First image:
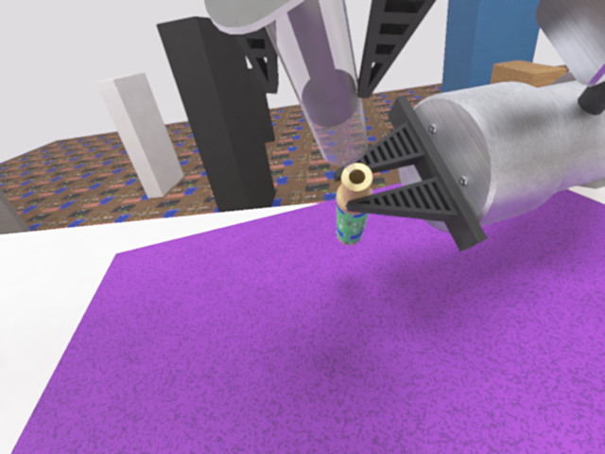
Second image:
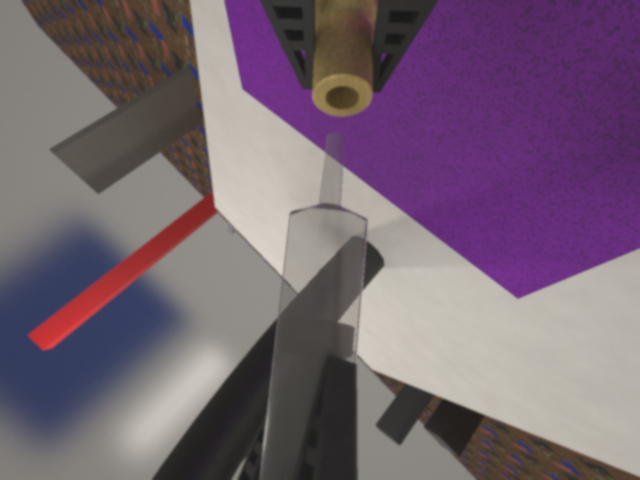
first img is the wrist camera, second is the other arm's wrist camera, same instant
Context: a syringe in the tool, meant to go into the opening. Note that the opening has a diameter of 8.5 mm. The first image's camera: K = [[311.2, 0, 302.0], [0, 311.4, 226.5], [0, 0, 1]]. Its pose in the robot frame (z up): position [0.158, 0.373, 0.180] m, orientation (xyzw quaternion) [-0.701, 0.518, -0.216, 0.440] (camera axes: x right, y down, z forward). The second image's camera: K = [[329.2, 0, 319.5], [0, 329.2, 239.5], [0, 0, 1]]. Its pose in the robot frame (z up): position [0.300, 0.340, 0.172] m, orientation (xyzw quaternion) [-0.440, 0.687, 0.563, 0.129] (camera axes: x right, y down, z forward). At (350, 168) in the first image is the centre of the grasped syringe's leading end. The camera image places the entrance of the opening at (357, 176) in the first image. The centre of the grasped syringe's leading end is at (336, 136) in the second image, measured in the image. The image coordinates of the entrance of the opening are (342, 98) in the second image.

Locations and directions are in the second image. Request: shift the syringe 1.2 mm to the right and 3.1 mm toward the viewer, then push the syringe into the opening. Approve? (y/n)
No. Tilt the syringe's rear end 4° to the right and 9° toward the viewer, pivoting on its tip. Then make that move, and slide it straight in.
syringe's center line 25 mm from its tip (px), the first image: (342, 139)
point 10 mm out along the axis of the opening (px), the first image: (358, 167)
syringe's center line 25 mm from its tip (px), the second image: (326, 235)
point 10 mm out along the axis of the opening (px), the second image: (341, 133)
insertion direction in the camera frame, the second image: [0.04, -0.96, 0.28]
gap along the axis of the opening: 8.9 mm
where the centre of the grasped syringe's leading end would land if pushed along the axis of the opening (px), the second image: (337, 106)
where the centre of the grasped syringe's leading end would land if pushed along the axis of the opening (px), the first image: (350, 176)

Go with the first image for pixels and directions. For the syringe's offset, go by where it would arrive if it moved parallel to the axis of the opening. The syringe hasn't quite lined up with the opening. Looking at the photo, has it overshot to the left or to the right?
It has overshot to the left.

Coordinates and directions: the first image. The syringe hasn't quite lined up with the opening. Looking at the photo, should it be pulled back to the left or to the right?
It should be pulled back to the right.
